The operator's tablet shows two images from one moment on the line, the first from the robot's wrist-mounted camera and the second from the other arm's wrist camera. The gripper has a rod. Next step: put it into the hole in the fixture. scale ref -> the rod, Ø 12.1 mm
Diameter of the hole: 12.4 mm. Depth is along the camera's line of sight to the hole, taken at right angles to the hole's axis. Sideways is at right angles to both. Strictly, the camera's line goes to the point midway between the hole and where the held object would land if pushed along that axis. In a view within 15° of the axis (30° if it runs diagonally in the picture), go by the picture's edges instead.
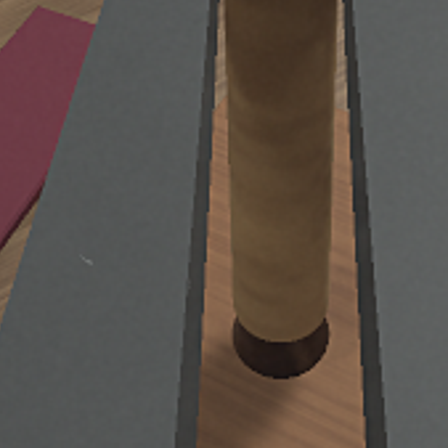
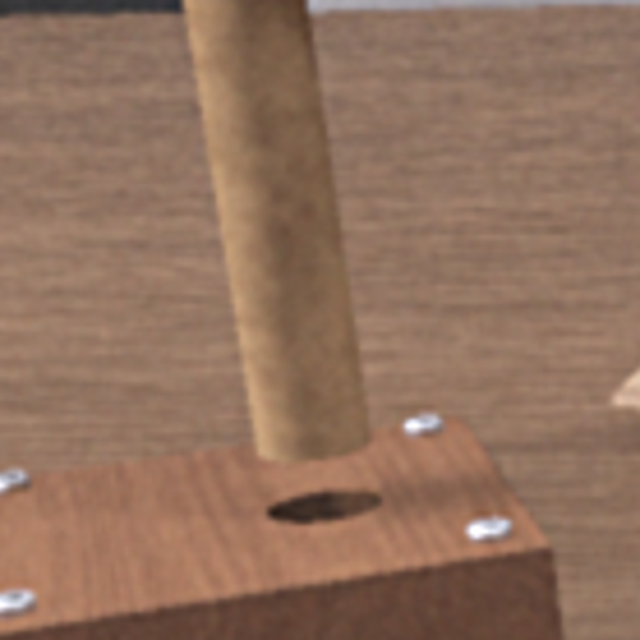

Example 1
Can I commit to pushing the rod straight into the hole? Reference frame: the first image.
Yes. It's lined up and straight, so guide it straight in.
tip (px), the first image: [281, 297]
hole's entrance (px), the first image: [280, 332]
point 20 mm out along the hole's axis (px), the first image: [281, 228]
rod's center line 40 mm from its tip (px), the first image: [281, 64]
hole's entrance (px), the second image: [325, 506]
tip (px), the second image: [315, 446]
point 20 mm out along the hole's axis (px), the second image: [297, 332]
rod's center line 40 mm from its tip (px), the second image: [259, 81]
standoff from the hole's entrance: 7 mm
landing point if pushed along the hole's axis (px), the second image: [325, 506]
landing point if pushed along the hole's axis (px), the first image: [280, 332]
